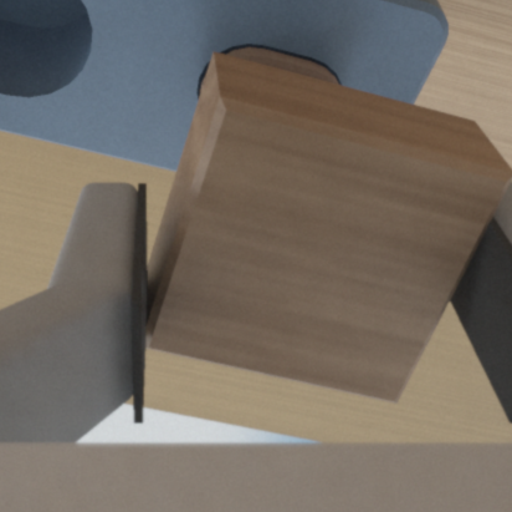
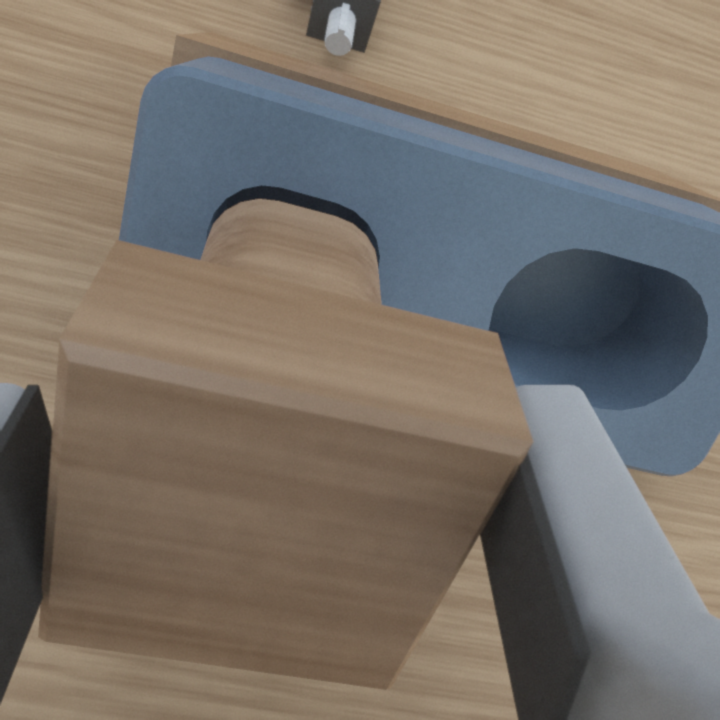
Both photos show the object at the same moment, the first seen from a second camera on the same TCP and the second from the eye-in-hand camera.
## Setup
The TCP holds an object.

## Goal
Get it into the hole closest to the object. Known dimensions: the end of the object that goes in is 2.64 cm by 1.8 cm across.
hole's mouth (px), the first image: [270, 95]
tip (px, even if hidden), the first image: [271, 99]
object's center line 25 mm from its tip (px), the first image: [287, 158]
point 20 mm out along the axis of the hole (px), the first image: [278, 159]
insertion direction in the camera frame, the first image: [0.02, -0.63, 0.78]
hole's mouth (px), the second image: [293, 253]
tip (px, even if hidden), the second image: [293, 258]
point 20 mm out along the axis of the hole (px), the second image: [288, 298]
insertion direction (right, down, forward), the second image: [-0.05, -0.42, 0.91]
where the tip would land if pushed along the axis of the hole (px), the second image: [293, 255]
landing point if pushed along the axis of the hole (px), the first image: [270, 94]
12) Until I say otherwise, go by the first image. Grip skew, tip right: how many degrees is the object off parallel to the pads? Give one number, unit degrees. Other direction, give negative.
0
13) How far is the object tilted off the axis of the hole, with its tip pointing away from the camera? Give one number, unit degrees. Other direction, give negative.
+10
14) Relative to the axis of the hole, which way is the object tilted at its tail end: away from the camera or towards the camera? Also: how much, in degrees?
10° towards
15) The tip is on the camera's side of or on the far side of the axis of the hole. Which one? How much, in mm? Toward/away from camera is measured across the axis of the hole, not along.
0.2 mm to the camera's side
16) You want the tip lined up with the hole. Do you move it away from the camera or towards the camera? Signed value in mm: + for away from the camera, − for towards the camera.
+0.2
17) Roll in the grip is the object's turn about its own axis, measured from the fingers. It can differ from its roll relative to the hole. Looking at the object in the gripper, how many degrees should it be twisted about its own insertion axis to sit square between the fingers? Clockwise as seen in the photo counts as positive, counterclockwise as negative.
-15°
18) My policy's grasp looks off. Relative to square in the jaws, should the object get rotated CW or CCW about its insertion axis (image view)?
CCW
